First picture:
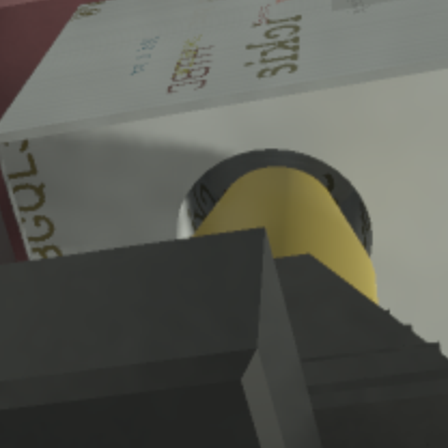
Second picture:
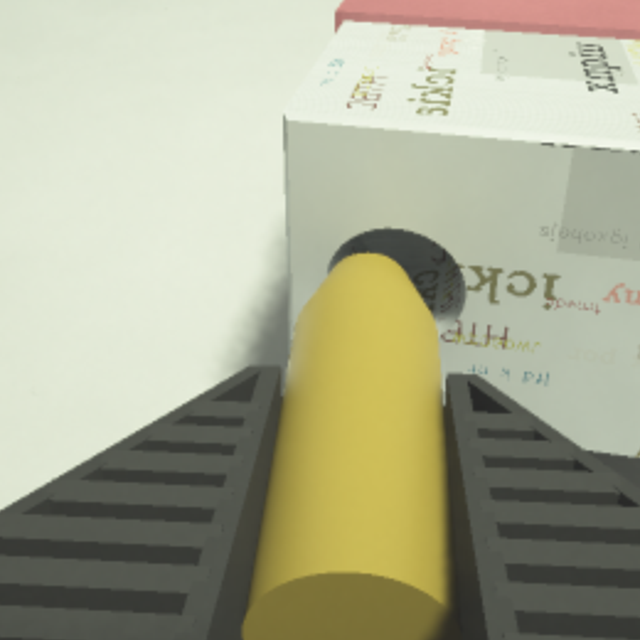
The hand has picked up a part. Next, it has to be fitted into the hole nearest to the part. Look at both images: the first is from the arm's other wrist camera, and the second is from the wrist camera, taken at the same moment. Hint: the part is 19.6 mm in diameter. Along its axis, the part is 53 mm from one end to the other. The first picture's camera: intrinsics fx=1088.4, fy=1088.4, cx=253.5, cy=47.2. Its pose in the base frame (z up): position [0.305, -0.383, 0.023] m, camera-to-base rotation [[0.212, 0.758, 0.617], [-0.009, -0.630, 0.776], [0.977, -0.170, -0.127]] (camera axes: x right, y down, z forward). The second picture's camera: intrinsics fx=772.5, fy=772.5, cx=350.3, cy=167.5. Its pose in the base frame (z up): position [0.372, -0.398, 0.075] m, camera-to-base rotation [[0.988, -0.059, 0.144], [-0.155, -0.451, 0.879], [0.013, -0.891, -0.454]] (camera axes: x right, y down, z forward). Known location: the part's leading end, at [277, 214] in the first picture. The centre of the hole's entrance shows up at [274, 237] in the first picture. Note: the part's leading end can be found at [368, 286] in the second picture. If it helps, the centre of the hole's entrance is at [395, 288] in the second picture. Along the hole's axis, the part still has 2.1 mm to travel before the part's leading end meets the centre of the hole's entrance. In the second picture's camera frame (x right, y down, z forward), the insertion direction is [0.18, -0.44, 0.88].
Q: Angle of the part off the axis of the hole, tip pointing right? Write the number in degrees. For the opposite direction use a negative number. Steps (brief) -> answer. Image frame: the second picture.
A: Tip at [368, 286]
50 mm back along its center line: [352, 614]
If it were straight, that would be at [280, 601]
The difference has a component of 73.7 px right
At about 10.94 px/mm, that's 73.7 / 10.94 = 6.7 mm
Its back end leans asin(6.7 / 50) = 8° that way, so its tip points left
Final answer: -8

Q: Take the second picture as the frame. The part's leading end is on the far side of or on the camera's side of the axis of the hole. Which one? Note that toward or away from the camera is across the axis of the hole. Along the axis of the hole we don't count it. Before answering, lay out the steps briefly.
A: The second picture: tip at [368, 286], hole at [395, 288]
The first picture: tip at [277, 214], hole at [274, 237]
Let g be the gap along the axis, d the offset away from the second picture's camera, and s the offset to the right in the second picture
s ≈ -4.0 mm
In the second picture it looks 0.6 mm out along the axis: 0.59 g + 0.81 d + 0.02 s = 0.6
In the first picture it looks 0.2 mm across the axis (right is positive): -0.99 d + 0.1 s = 0.2
Solving: g = 2.0 mm, d = -0.6 mm
Final answer: Camera's side
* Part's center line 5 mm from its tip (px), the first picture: [276, 244]
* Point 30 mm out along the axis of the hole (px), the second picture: [361, 437]
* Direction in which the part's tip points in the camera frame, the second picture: [0.05, -0.47, 0.88]
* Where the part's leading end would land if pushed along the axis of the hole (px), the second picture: [370, 279]
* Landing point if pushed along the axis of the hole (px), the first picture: [278, 205]

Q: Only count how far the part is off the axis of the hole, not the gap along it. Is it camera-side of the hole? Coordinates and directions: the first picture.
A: Yes.

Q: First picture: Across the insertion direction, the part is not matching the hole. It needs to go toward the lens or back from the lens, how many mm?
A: Back from the lens, 4.0 mm.
